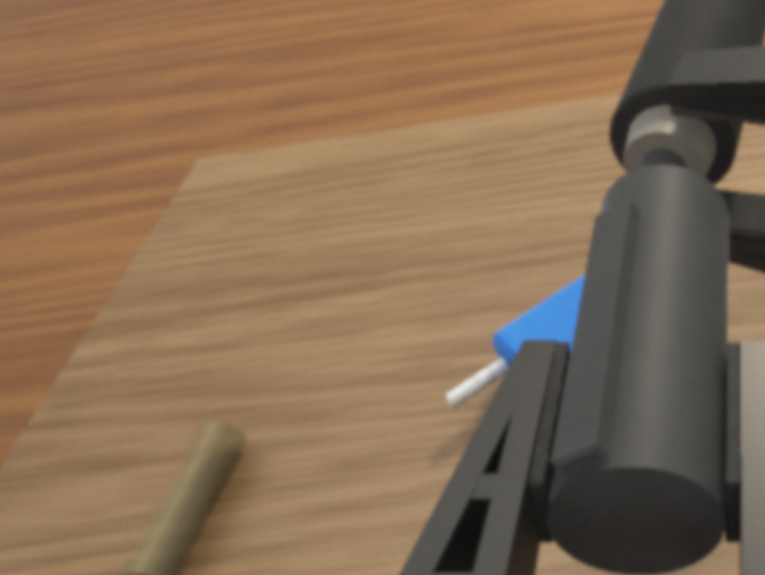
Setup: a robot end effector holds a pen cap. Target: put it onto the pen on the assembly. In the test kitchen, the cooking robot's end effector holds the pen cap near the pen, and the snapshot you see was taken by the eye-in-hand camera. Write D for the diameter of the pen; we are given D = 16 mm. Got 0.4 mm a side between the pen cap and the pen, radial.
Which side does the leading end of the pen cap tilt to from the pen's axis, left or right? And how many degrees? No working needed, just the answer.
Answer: left, 7°
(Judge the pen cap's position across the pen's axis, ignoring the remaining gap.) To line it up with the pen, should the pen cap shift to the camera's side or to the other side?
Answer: the other side
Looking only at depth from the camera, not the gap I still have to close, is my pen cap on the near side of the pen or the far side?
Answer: It's on the near side.
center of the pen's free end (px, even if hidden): (658, 183)
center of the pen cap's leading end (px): (664, 216)
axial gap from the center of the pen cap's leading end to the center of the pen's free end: 11 mm
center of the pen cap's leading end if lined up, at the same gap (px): (645, 222)
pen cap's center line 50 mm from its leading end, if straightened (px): (584, 466)
